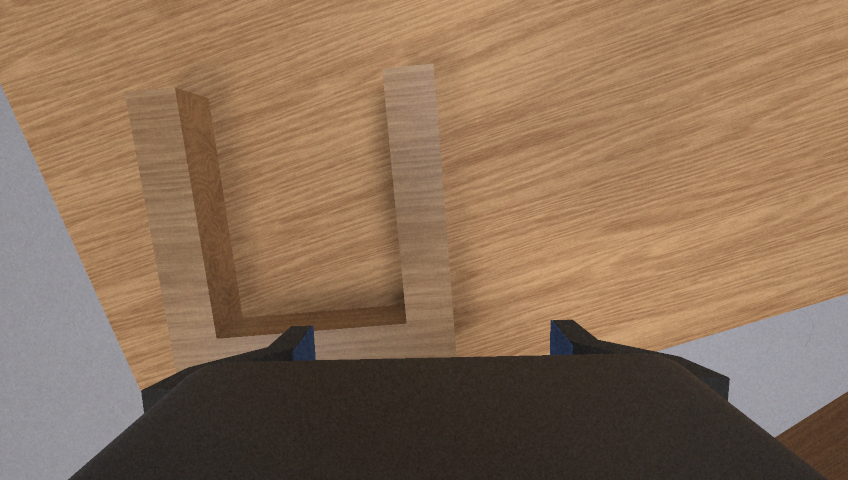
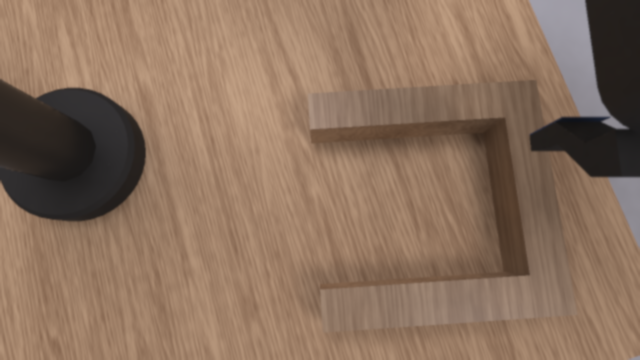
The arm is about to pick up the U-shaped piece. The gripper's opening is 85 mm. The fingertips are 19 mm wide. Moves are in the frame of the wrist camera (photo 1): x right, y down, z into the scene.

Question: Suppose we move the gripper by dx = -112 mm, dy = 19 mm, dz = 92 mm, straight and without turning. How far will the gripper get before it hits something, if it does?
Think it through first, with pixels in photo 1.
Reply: Path of the gripper's tip: (432, 348) to (231, 341)
Height above the table: 96 mm to 8 mm
After 106 mm, a finger hits the U-shaped piece at (185, 327).
Answer: About 106 mm
